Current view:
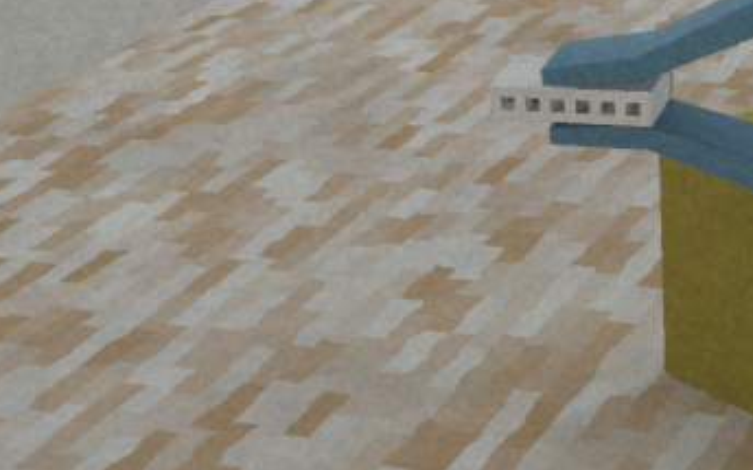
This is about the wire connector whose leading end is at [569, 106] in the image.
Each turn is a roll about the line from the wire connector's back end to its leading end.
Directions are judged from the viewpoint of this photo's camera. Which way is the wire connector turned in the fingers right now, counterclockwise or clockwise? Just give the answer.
Clockwise
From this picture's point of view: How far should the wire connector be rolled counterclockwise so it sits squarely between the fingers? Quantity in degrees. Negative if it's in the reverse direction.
+4
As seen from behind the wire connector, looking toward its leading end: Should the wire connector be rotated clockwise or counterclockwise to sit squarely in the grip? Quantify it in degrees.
Clockwise, 4°
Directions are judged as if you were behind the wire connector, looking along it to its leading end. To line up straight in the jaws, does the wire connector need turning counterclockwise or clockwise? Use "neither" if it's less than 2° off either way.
Clockwise
